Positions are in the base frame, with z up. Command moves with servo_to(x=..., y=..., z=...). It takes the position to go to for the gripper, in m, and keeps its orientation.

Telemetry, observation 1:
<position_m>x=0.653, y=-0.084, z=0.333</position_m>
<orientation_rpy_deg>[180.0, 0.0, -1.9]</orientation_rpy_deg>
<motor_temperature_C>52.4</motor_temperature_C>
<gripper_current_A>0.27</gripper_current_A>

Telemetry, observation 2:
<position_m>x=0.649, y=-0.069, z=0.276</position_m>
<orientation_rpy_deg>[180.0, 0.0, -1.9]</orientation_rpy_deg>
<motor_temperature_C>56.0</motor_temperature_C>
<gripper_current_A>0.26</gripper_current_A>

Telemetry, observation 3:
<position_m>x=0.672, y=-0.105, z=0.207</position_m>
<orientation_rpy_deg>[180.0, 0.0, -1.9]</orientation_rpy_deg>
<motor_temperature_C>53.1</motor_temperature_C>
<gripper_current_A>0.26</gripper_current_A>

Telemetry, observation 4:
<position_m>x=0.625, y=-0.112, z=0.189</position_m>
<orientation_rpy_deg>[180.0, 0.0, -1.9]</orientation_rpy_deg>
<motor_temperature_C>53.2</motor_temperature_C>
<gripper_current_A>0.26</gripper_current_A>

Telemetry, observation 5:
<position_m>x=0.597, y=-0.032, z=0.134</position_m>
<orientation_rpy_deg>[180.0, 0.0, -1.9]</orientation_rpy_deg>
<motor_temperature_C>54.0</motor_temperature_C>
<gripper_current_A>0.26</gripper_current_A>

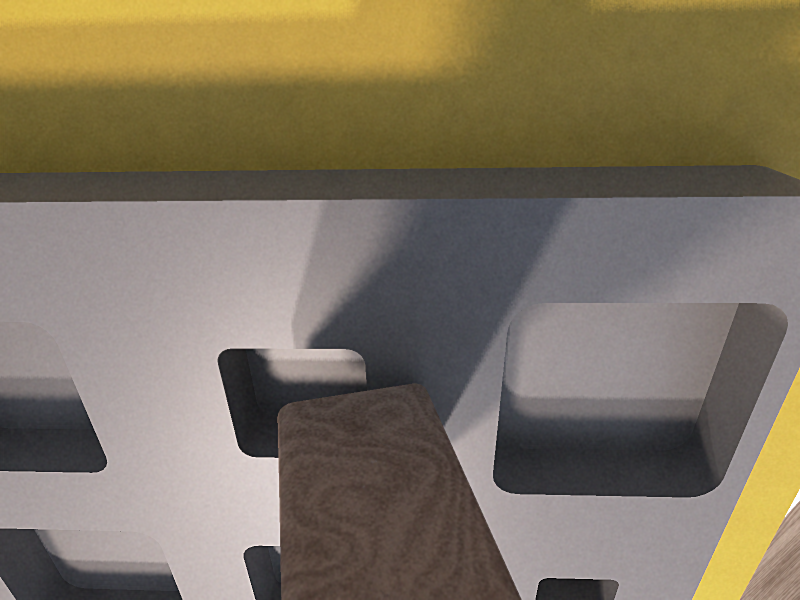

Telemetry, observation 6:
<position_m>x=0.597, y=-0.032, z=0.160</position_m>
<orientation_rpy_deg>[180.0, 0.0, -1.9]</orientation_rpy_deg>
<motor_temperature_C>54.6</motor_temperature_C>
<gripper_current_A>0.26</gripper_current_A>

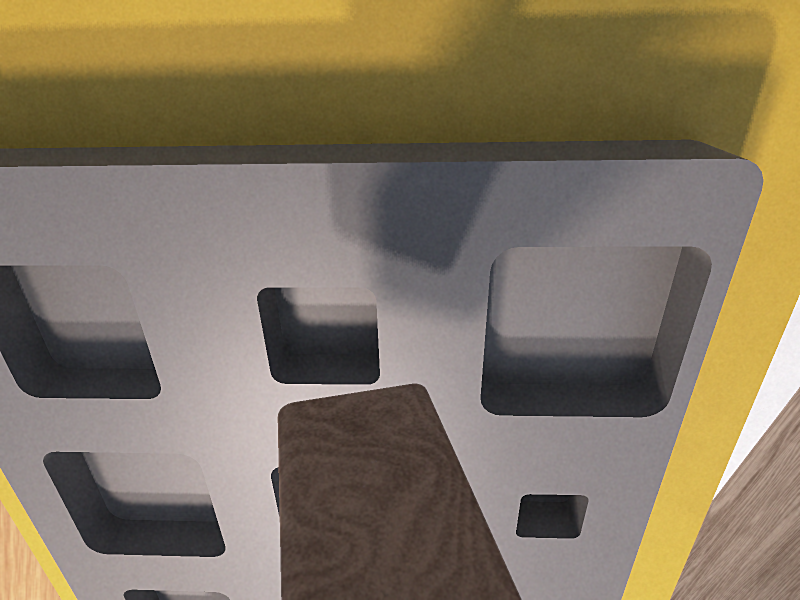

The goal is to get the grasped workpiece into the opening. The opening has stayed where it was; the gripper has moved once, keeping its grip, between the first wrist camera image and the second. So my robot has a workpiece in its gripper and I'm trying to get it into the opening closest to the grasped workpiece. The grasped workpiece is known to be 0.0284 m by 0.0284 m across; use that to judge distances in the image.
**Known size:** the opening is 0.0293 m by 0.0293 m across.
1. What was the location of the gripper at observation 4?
x=0.625, y=-0.112, z=0.189
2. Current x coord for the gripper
0.597 m
